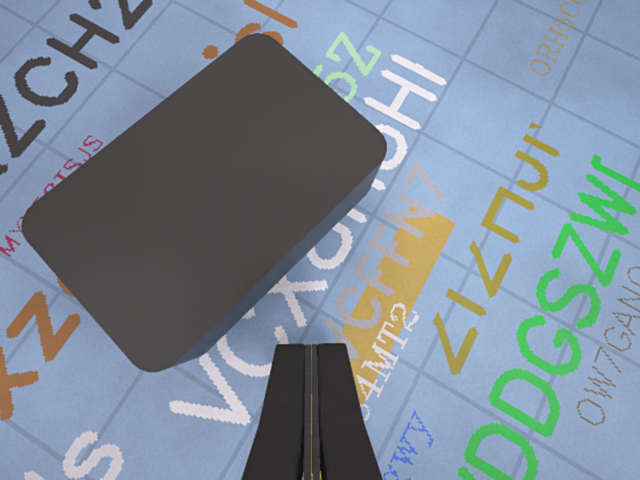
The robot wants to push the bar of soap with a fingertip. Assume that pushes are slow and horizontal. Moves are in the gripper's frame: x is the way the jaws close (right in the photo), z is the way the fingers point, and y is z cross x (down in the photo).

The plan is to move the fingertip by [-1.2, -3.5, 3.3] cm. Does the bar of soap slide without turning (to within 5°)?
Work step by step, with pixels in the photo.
The push goes from [311, 363] to [272, 208].
In the photo, it goes mostly up.
The center of mass is at [224, 198]. Projected to the push's height, it's at [227, 203].
The push's line passes right of the center of mass.
Pushing up, right of the center of mass, turns it counterclockwise.
Answer: No.
